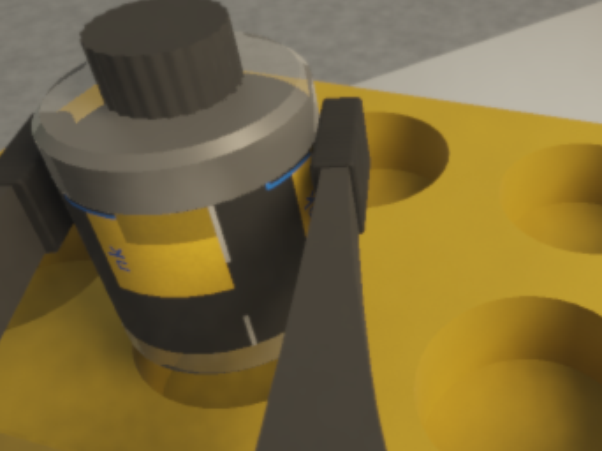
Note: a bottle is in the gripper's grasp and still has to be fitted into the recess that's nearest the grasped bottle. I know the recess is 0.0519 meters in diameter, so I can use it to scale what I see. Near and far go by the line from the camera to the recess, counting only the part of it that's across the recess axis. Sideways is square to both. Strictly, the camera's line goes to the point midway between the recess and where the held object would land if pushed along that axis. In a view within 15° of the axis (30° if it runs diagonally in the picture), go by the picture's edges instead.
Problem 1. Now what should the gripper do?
It's lined up and straight, so slide it straight in.
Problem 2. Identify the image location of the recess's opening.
[248, 317]
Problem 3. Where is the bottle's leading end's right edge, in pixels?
[336, 263]
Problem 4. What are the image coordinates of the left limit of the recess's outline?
[132, 353]
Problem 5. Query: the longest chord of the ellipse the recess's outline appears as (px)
233 px
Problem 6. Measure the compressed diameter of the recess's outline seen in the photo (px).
154 px
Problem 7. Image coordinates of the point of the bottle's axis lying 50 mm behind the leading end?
[182, 107]
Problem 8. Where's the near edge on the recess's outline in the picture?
[272, 398]
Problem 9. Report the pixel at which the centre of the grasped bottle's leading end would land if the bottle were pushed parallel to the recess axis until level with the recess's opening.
[248, 316]
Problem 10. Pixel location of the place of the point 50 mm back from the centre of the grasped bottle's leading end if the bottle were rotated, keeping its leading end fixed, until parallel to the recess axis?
[185, 107]
